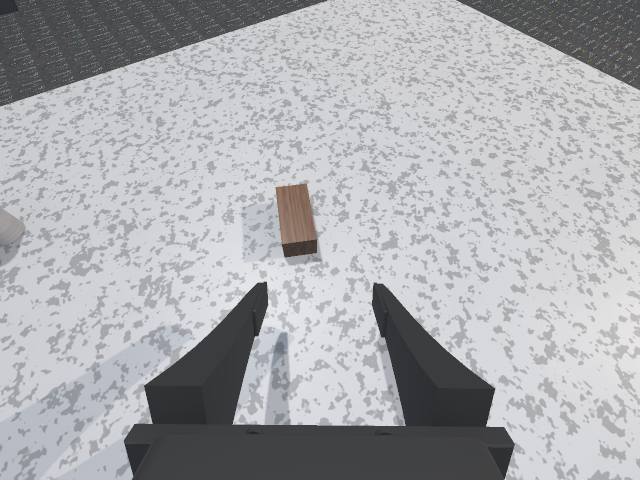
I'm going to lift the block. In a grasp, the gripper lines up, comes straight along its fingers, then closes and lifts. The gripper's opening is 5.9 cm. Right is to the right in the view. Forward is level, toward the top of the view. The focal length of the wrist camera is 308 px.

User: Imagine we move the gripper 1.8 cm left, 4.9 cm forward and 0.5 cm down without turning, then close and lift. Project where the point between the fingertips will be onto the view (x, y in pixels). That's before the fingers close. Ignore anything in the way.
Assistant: (292, 226)

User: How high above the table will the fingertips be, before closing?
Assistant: 3.4 cm

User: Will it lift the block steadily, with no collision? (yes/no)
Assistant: no

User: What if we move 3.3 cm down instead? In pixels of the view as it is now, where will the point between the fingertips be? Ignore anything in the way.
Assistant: (320, 312)
